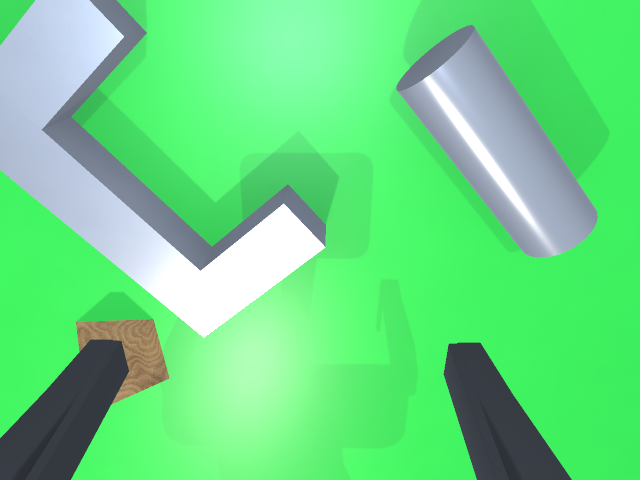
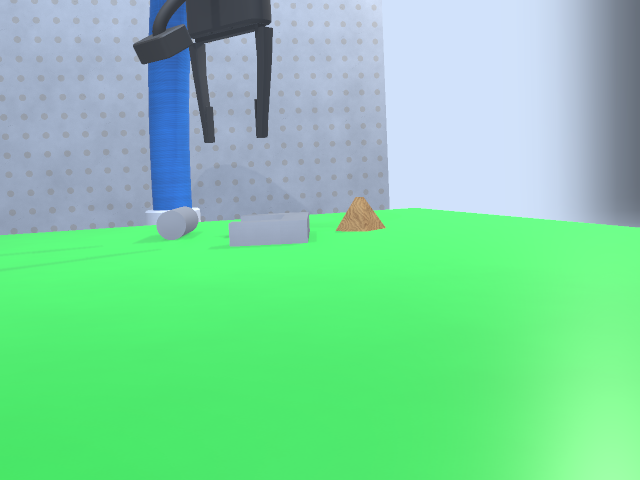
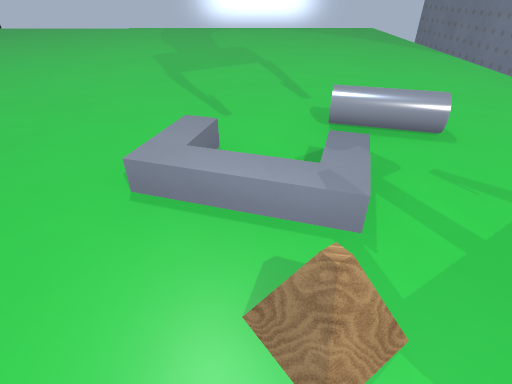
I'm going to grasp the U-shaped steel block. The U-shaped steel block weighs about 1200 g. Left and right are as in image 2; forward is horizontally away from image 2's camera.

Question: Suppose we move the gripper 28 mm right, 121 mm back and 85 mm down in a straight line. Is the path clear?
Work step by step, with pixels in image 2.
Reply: Path of the gripper's tip: (234, 140) to (252, 219)
Height above the table: 112 mm to 26 mm
Nothing is in the way.
Answer: Yes.
